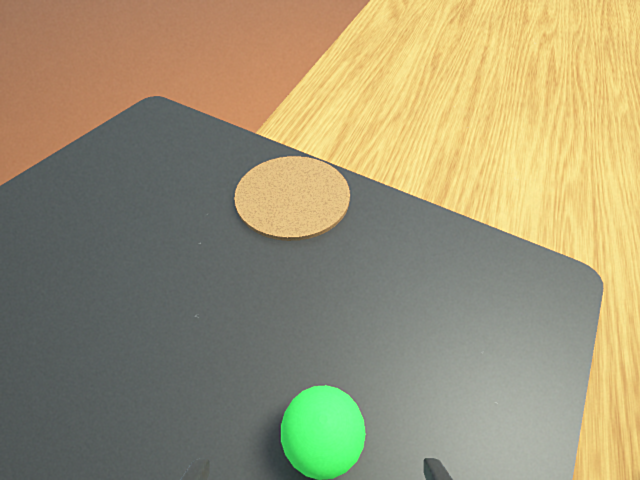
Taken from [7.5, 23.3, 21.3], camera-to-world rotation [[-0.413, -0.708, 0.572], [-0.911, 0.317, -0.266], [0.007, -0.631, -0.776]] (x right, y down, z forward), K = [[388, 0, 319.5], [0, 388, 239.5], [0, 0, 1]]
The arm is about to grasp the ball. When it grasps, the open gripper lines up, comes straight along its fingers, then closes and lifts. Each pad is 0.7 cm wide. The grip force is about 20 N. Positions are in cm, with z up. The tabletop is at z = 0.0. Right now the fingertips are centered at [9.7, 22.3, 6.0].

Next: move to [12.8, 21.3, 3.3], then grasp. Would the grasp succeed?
No.
